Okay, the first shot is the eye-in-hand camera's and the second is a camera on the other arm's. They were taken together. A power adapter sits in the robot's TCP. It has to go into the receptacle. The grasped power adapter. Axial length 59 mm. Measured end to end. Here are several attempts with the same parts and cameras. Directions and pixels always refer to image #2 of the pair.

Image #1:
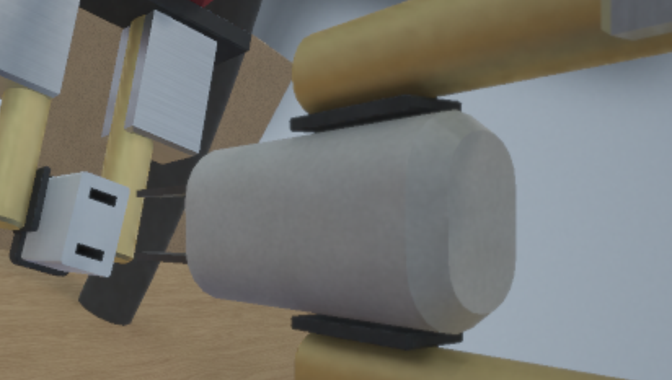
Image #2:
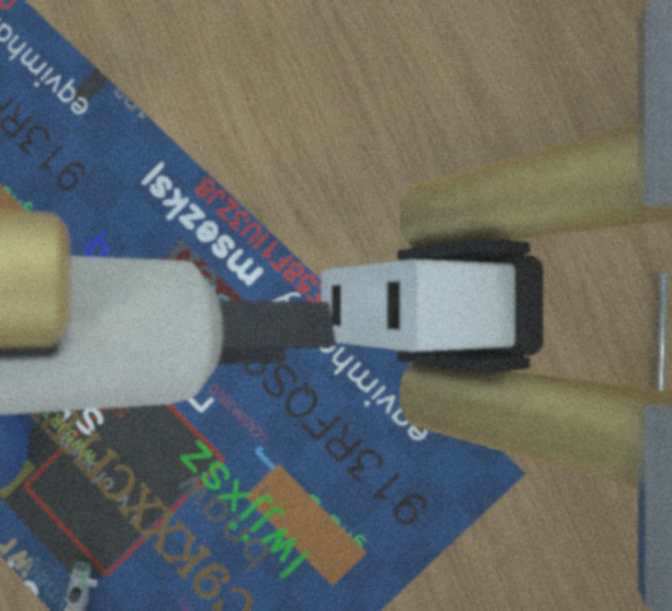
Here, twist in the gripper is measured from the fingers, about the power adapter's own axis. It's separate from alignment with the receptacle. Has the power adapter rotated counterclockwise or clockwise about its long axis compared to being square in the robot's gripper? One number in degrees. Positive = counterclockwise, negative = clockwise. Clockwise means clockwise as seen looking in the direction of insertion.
0.0
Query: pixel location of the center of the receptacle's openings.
x=362, y=305
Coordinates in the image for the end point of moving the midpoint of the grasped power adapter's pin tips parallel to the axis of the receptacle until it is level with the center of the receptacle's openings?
x=367, y=333

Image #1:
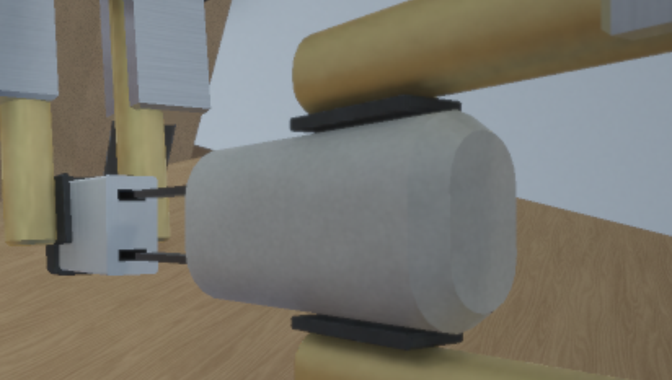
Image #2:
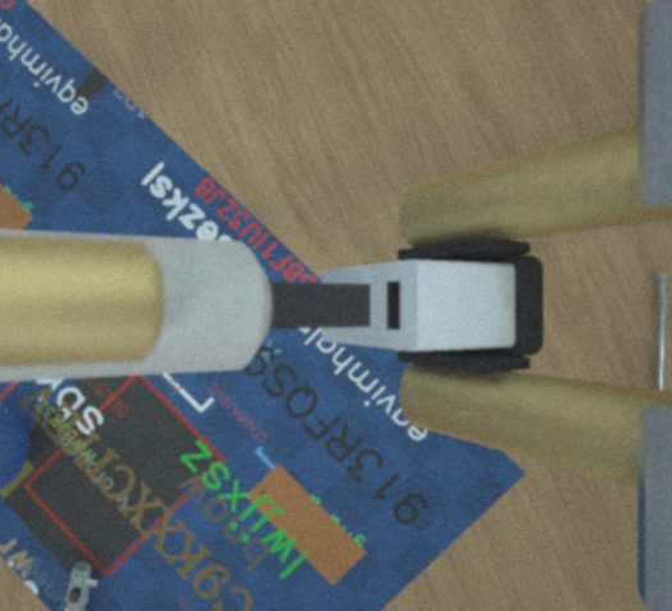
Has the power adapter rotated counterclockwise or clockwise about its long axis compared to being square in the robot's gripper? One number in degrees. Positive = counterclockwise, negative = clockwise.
0.0
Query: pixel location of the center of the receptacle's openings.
x=362, y=305
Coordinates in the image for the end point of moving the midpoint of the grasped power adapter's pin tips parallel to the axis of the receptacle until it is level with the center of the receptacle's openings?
x=362, y=305
